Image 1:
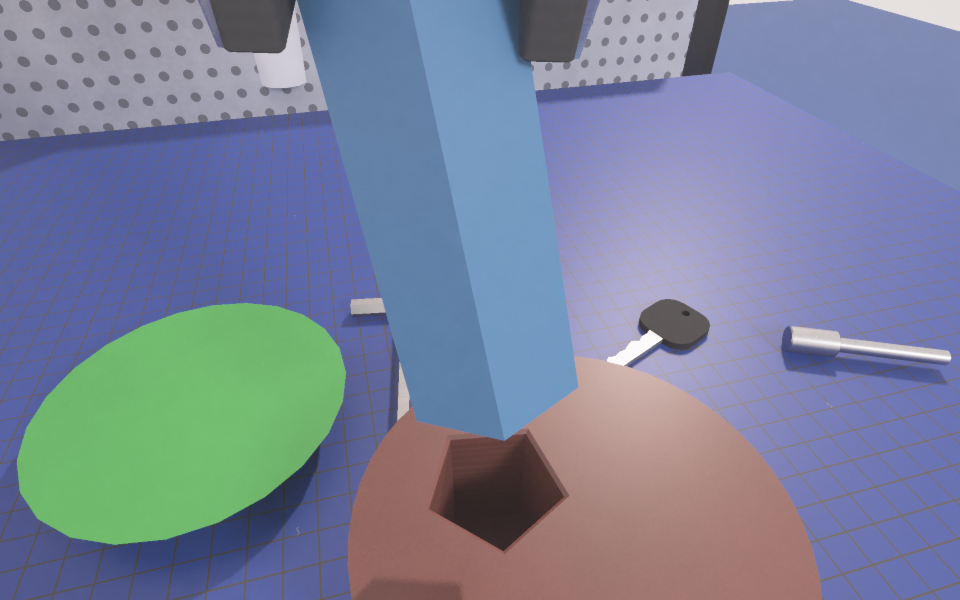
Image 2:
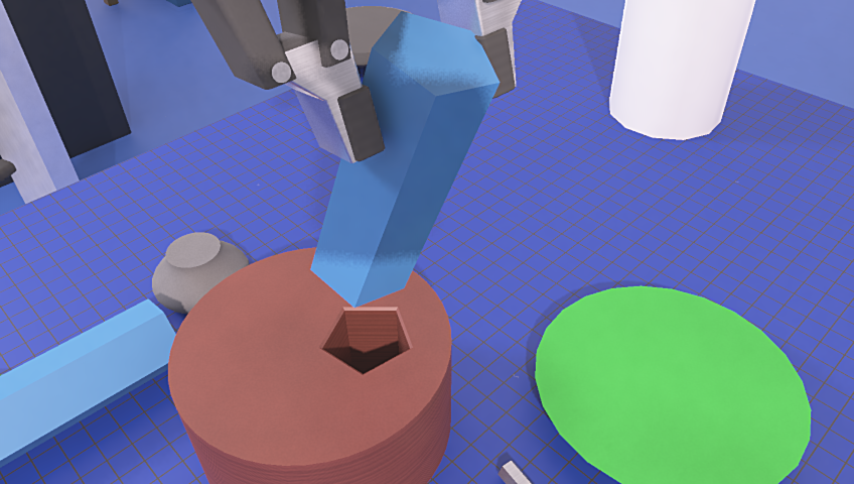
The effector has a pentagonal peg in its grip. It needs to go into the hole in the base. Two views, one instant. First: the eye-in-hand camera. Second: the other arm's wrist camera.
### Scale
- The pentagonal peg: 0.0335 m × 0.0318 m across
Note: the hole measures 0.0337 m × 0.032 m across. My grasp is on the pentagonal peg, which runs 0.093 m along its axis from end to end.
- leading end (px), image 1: [494, 390]
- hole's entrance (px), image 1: [494, 481]
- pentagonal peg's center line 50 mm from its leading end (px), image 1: [443, 152]
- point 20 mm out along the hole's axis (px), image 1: [495, 432]
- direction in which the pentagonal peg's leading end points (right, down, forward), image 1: [0.19, 0.91, 0.38]
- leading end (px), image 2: [359, 266]
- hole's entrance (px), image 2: [367, 335]
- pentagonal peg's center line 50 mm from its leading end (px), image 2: [394, 169]
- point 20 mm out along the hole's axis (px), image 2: [363, 299]
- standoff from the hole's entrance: 36 mm
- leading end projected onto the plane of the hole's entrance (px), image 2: [367, 333]
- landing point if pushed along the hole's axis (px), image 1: [492, 484]

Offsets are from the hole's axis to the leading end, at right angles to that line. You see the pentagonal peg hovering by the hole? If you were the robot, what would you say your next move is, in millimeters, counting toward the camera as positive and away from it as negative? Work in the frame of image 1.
-1 mm

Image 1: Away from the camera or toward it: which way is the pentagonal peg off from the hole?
toward

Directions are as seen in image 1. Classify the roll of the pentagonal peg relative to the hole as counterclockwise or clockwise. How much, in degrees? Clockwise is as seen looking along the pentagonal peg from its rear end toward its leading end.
counterclockwise, 1°

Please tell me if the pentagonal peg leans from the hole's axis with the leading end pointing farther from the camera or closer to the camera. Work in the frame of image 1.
closer

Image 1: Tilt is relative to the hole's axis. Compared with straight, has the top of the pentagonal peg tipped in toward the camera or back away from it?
It has tipped 16 degrees back away from the camera.

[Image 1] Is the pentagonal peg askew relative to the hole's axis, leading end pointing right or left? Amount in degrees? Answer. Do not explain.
right, 12°

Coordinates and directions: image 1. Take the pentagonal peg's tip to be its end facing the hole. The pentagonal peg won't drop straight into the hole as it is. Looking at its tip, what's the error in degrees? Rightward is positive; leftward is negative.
+12°

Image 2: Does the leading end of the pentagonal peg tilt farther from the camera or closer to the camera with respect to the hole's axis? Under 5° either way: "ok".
farther
